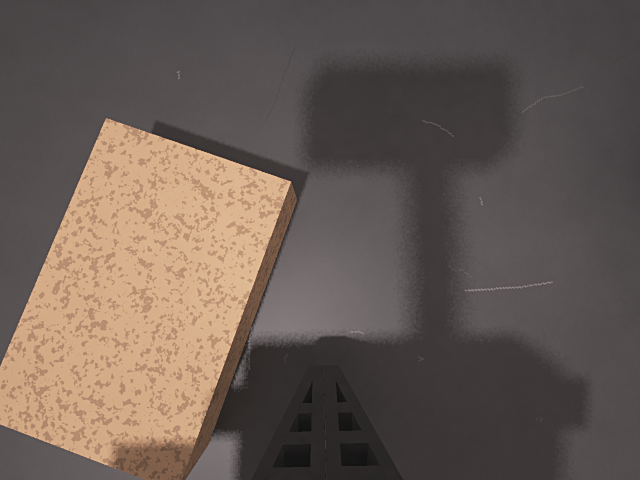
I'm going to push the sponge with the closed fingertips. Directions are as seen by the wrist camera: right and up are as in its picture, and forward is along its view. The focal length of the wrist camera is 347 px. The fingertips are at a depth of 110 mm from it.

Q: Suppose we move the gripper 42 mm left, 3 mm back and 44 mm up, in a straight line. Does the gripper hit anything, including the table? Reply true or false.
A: true

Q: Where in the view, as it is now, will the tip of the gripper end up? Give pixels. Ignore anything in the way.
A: (189, 243)

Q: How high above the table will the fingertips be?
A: 22 mm

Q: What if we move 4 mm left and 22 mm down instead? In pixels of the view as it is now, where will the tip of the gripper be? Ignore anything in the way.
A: (310, 453)

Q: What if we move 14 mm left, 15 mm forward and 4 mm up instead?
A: (285, 354)
